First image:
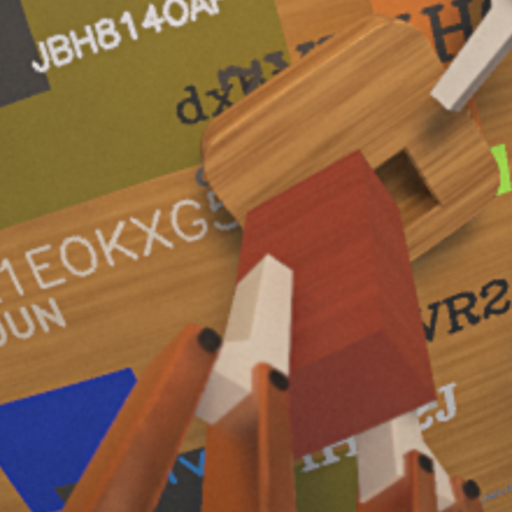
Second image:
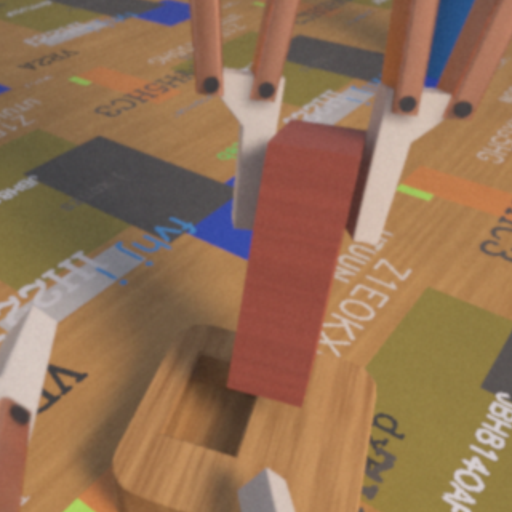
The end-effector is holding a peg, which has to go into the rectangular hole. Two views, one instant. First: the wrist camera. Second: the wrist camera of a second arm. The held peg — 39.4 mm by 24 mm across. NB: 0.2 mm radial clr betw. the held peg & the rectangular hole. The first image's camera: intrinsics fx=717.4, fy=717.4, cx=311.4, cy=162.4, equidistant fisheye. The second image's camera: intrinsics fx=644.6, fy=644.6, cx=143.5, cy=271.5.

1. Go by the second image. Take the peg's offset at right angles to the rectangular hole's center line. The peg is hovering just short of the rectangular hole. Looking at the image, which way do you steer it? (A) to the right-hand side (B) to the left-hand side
B

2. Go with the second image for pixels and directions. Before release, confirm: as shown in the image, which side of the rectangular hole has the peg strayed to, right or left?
Right

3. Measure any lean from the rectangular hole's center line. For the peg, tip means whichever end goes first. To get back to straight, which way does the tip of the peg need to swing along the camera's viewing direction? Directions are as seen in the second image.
Away from the camera

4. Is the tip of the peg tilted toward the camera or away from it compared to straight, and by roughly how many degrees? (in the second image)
Toward the camera, 14°

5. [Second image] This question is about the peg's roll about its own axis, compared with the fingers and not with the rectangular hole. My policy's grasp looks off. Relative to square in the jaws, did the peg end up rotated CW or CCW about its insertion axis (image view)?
CW

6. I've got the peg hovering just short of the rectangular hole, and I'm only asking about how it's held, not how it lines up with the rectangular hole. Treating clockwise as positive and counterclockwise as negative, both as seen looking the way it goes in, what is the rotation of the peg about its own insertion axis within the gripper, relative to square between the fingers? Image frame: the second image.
17°

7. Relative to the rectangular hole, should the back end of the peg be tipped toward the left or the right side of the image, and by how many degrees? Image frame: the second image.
Toward the left side, 2 degrees

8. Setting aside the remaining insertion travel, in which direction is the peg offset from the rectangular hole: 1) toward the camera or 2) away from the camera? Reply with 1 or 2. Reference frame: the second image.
2
